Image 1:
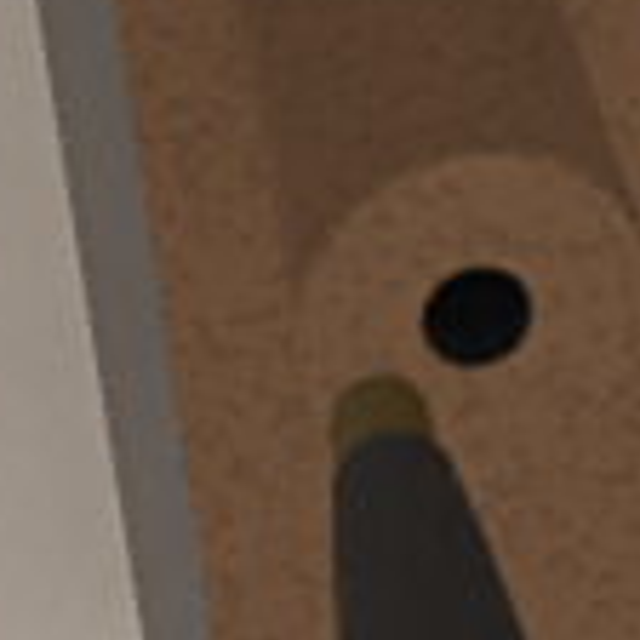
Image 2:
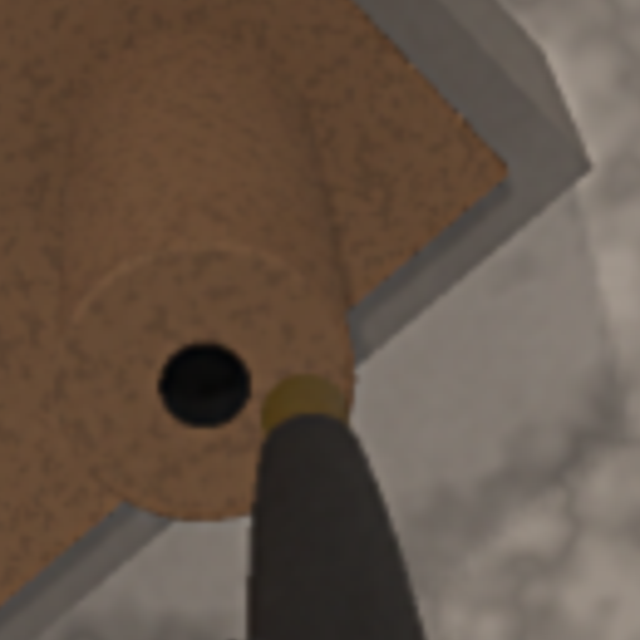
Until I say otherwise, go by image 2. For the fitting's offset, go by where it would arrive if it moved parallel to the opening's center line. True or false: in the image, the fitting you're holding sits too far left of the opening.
False

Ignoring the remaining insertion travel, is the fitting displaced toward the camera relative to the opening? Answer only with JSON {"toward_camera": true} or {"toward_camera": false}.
{"toward_camera": true}
